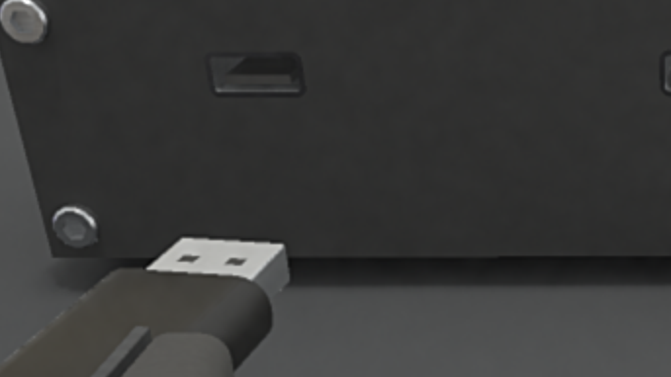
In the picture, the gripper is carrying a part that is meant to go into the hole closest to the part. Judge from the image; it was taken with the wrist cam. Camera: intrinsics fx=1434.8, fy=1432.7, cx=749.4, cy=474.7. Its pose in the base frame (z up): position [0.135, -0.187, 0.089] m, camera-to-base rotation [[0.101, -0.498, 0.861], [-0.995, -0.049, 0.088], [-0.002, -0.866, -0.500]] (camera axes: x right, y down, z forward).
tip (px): (236, 259)
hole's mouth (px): (255, 74)
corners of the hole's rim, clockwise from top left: (209, 57), (295, 57), (300, 91), (215, 92)
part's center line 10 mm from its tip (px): (198, 295)
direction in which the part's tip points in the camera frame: [0.10, -0.52, 0.85]
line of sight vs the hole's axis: 22.9°
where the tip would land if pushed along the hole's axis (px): (360, 109)
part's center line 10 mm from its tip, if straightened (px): (208, 293)
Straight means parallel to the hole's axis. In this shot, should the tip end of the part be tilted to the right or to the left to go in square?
It should be tilted to the left.
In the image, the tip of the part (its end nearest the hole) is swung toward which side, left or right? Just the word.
right
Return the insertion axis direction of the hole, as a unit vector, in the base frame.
[0.99, 0.11, 0.00]
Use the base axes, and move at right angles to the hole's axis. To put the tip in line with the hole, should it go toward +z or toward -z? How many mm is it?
5.2 mm +z
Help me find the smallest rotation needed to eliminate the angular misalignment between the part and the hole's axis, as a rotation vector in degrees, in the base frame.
[0, 1, 6]
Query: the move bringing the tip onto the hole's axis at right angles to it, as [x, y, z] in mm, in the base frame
[-1.6, 14.7, 5.2]
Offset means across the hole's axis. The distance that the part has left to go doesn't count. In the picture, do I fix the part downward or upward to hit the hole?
Fix it upward in the picture.
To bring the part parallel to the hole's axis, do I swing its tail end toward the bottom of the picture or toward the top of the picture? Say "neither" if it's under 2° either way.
neither
